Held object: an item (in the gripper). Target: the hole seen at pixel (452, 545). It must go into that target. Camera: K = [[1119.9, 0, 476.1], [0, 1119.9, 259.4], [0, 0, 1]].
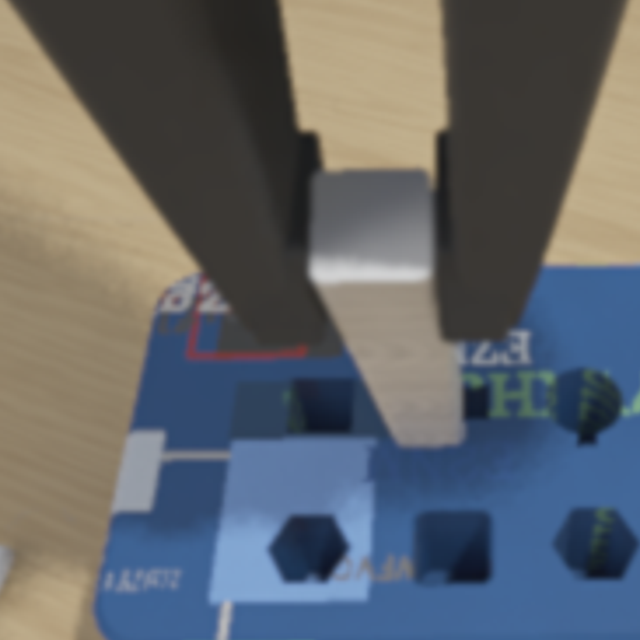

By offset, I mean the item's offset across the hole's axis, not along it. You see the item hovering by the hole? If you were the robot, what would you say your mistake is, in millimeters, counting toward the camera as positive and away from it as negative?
-21.6 mm
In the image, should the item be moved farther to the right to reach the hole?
Yes
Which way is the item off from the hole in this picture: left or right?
left
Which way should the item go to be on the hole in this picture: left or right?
right
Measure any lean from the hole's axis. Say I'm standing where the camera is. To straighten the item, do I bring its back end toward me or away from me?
Away
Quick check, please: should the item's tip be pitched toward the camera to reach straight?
Yes
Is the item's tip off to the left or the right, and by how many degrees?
The right, 2°
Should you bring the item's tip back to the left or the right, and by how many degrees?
The left, 2°
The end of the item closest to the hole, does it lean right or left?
It leans right.
